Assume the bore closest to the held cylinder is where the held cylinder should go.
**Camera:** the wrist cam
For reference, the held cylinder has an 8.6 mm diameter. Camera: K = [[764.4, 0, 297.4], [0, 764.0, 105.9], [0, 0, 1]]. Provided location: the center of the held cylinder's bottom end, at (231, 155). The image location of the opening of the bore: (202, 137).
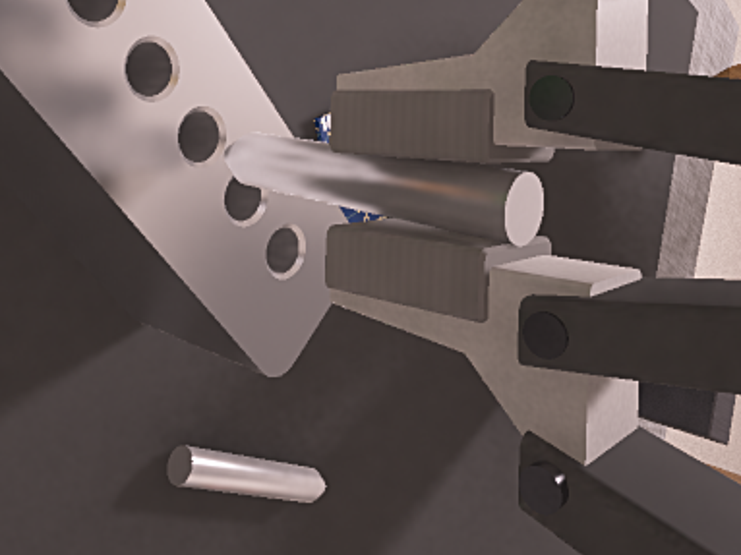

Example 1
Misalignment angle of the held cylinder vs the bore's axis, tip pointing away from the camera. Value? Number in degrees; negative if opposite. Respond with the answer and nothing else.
+1

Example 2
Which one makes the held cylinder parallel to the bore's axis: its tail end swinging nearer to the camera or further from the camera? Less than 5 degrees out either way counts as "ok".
ok

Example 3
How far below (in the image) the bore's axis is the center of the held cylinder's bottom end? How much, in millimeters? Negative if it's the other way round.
+2.4

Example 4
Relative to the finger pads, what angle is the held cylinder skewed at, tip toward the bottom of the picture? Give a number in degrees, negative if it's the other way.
-3

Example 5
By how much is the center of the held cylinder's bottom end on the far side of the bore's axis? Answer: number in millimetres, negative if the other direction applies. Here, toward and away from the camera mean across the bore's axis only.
+1.8

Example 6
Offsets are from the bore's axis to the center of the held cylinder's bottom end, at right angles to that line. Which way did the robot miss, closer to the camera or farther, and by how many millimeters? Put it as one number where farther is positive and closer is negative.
+1.8 mm

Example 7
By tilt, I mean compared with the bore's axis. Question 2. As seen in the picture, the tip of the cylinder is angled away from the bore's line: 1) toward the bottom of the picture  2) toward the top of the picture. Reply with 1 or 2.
2

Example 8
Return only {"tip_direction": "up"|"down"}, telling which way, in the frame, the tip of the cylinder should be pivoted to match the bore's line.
{"tip_direction": "down"}
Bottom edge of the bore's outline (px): (199, 162)
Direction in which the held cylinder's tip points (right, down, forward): [-0.69, -0.07, 0.72]
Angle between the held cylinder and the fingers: 5 degrees
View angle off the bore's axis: 38 degrees
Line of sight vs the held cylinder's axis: 39 degrees
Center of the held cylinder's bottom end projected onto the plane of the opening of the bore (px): (208, 152)
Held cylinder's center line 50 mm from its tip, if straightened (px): (501, 189)
